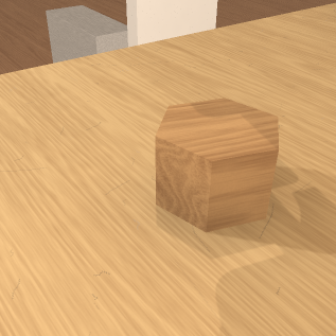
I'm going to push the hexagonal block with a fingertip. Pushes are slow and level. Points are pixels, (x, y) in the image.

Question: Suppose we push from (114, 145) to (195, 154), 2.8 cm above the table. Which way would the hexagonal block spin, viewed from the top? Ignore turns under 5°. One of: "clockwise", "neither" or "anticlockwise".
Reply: anticlockwise
